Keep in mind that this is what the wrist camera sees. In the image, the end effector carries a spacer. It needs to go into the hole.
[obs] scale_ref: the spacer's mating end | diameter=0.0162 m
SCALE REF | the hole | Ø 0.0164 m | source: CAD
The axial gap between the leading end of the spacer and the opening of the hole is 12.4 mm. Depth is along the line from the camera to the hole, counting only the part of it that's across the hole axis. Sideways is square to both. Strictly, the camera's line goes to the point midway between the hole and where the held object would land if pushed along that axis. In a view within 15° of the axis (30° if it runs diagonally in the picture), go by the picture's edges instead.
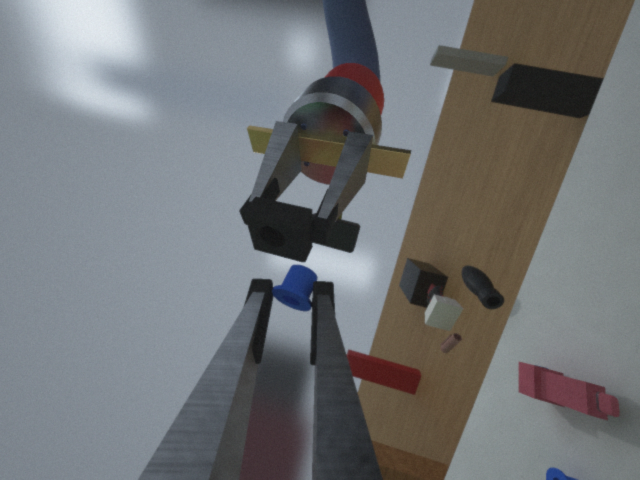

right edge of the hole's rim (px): (283, 245)
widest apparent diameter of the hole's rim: 28 px
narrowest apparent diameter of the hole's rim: 17 px
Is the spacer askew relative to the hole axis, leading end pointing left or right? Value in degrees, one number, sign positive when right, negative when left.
0
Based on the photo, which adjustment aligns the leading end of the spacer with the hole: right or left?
left
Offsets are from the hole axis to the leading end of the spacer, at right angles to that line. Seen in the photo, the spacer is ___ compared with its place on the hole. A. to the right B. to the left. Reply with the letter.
A
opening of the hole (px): (270, 238)
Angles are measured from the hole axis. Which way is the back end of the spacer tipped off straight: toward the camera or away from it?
The back end is tipped away from the camera.
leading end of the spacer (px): (303, 273)
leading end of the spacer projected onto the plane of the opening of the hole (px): (311, 256)
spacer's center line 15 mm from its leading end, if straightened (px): (293, 296)
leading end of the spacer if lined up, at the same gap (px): (260, 254)
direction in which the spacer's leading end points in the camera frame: [0.35, -0.74, 0.57]
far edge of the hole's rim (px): (267, 246)
